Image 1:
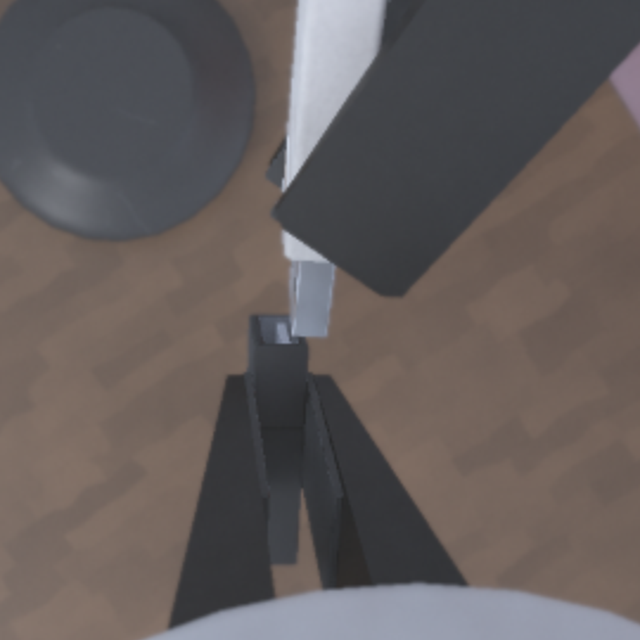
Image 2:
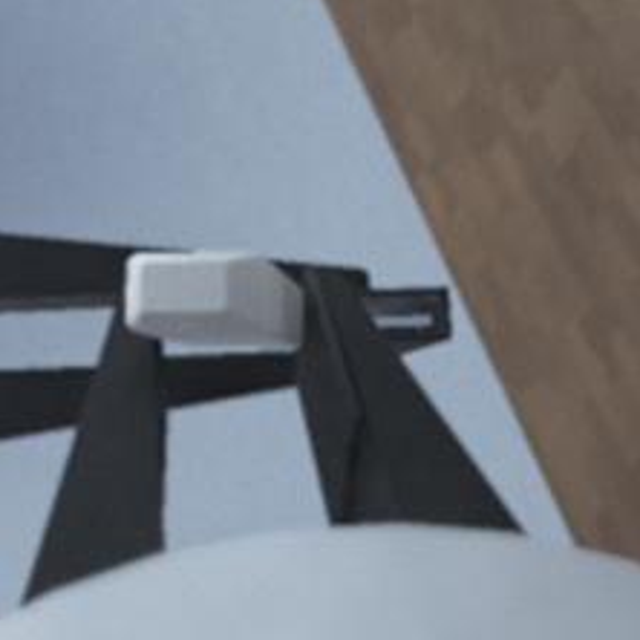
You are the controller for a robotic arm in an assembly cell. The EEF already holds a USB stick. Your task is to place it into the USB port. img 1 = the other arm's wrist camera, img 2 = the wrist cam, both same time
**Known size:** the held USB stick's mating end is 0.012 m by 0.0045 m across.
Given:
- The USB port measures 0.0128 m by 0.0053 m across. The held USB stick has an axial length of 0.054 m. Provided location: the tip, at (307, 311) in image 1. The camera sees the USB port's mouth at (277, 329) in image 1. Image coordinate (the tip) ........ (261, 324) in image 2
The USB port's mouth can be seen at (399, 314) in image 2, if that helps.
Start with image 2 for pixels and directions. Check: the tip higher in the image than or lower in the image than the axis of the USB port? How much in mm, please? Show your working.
Tip at (261, 324), USB port at (399, 314)
Gap along the axis ≈ 10.4 mm
Pushed straight in, it lands at (252, 330)
Its miss has a component of 15.9 px toward the bottom of the picture
Scale that way ≈ 6.76 px/mm
Offset = 15.9 / 6.76 = 2.4 mm
Answer: lower, 2.4 mm

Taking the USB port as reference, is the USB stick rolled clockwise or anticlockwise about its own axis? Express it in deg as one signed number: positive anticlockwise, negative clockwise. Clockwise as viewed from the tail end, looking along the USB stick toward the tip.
-3

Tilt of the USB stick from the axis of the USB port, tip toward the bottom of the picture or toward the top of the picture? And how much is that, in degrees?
up, 1°
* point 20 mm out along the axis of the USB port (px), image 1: (283, 201)
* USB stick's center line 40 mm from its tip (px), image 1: (339, 10)
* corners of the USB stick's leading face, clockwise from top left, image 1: (288, 286), (321, 287), (326, 338), (291, 337)
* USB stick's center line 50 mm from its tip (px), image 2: (190, 290)
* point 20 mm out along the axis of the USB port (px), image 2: (432, 299)
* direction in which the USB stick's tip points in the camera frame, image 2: [0.27, 0.09, 0.96]
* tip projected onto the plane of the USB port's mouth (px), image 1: (303, 383)
